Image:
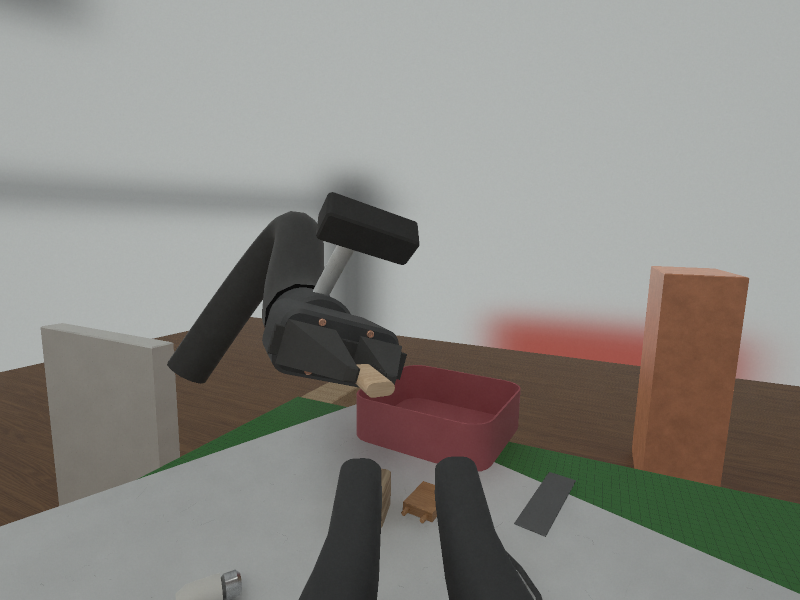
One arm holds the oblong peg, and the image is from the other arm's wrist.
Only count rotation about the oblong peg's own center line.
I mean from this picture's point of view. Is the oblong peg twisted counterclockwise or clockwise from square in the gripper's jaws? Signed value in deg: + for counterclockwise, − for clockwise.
+17
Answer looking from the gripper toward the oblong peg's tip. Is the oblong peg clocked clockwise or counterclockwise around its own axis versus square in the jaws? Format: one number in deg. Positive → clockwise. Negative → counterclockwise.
+17
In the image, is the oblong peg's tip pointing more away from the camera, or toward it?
toward
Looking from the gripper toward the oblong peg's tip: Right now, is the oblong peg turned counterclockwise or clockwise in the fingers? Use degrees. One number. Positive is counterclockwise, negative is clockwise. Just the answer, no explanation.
-17
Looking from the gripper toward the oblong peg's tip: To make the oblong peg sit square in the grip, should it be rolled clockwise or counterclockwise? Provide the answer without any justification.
counterclockwise
